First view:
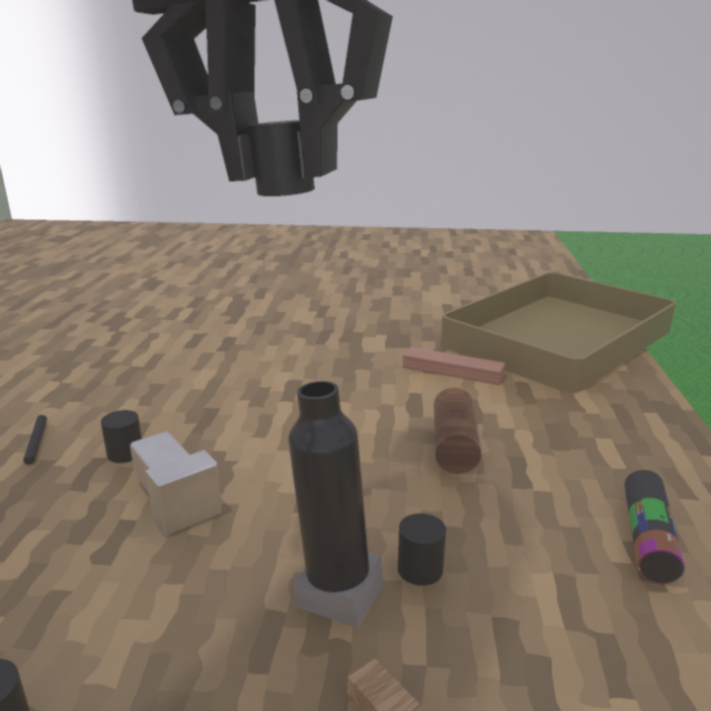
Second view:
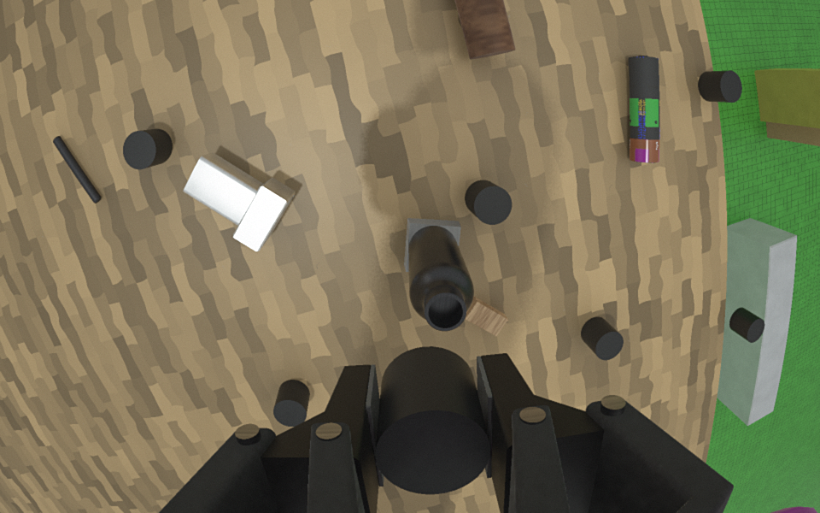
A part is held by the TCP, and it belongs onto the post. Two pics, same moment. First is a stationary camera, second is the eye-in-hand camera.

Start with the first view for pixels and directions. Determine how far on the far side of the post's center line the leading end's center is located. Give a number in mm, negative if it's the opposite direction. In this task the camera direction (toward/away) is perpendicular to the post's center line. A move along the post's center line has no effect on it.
18

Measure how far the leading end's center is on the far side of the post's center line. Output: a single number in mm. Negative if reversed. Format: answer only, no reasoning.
18
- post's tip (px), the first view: (317, 389)
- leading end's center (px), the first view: (286, 191)
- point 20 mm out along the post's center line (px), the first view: (312, 344)
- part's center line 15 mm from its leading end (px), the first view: (281, 152)
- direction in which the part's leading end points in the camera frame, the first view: [0.08, 0.92, 0.38]
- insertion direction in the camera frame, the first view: [0.08, 0.92, 0.38]
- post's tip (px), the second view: (445, 312)
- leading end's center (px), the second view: (427, 386)
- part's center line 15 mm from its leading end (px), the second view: (430, 423)
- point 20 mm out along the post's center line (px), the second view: (449, 334)
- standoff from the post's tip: 79 mm
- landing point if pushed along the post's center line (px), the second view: (419, 278)
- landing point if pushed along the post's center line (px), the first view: (307, 373)
